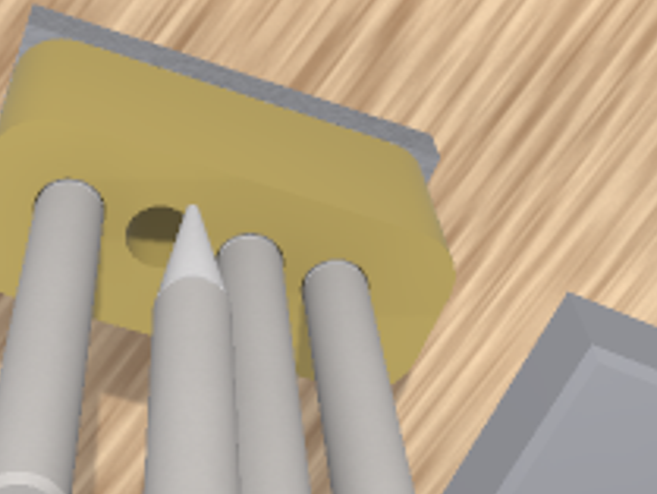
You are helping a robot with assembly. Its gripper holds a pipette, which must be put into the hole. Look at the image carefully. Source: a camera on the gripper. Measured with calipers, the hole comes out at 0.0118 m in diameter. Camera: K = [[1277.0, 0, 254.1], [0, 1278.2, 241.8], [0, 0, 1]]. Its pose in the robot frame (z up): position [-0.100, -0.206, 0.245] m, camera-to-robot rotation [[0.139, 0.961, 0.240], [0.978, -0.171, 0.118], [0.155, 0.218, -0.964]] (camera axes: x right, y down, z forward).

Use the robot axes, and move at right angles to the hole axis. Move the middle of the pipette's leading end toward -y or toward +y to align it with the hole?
-y
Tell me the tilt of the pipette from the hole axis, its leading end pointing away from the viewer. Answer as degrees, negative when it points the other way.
1
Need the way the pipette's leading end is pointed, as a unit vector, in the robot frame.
[-0.27, 0.15, -0.95]
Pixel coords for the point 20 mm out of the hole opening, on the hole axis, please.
(158, 303)
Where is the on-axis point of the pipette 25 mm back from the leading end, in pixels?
(192, 291)
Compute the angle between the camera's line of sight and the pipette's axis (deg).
28
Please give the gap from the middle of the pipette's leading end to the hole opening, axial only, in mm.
2
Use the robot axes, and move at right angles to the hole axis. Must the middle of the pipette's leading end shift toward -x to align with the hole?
No
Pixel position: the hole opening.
(160, 237)
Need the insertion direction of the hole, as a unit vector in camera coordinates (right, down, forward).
[-0.05, -0.50, 0.86]
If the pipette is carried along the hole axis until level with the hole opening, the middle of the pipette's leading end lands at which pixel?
(192, 206)
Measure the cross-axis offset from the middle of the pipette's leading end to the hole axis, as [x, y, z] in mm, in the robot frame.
[4.8, -5.8, -2.3]
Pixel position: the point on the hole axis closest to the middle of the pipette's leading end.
(160, 242)
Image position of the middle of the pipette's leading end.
(192, 210)
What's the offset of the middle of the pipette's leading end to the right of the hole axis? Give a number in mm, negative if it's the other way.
5
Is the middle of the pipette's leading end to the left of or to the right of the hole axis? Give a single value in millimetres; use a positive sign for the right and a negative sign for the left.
5
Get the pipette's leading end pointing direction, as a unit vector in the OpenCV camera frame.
[-0.04, -0.49, 0.87]
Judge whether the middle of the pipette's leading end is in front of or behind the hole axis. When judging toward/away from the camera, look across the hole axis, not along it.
In front
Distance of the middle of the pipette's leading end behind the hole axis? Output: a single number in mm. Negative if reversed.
-6
